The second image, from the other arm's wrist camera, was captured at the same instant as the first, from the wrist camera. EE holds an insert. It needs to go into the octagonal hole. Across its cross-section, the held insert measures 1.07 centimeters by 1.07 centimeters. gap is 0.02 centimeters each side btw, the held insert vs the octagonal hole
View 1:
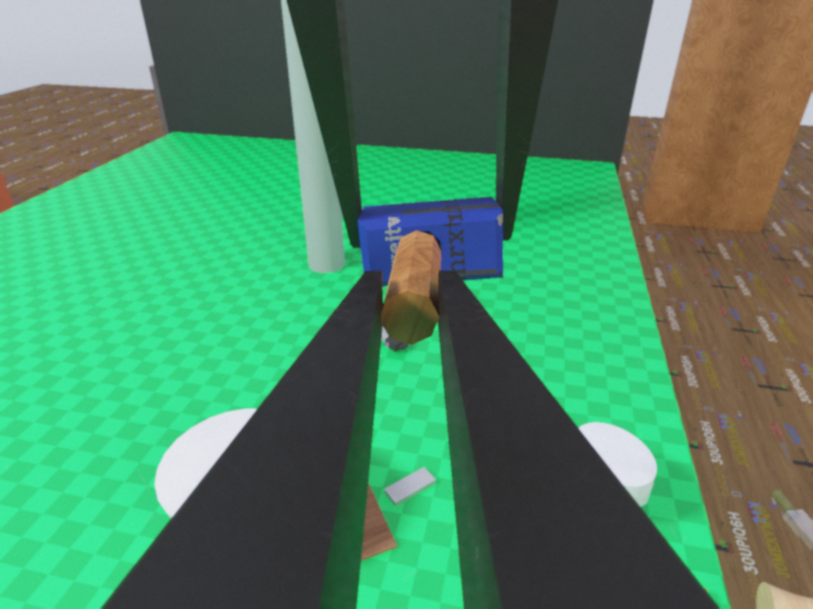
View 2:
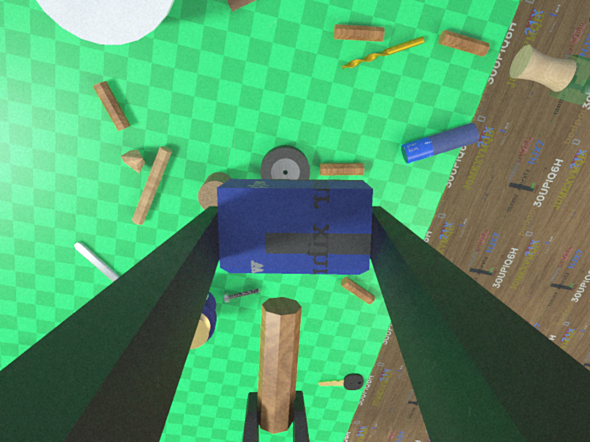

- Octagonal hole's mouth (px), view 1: (421, 251)
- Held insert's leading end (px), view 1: (418, 252)
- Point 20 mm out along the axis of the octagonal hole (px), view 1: (423, 273)
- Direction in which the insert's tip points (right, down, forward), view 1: [0.06, -0.40, 0.91]
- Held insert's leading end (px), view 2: (281, 305)
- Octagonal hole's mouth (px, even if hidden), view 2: (285, 265)
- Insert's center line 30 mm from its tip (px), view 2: (276, 393)
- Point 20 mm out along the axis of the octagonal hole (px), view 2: (285, 328)
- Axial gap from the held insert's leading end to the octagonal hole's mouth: 11 mm
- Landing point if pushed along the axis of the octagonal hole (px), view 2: (281, 268)
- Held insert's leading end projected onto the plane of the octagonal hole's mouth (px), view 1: (417, 241)
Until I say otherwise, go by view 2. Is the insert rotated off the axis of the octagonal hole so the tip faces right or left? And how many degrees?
Right, 3 degrees
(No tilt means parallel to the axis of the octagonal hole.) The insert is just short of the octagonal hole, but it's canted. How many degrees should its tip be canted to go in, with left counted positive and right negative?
+3°
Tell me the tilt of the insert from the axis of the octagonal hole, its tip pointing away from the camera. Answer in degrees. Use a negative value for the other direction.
-3
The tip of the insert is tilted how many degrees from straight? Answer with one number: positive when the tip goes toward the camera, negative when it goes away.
+3°
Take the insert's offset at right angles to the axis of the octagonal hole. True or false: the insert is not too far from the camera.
True
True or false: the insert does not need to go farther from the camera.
False
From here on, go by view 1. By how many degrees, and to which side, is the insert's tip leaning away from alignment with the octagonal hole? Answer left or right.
3 degrees, right
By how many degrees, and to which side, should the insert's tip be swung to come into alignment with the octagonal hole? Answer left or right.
3 degrees, left
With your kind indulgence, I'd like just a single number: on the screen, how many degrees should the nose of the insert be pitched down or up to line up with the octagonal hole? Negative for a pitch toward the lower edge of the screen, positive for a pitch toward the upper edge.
-3°
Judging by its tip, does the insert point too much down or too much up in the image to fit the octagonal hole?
up
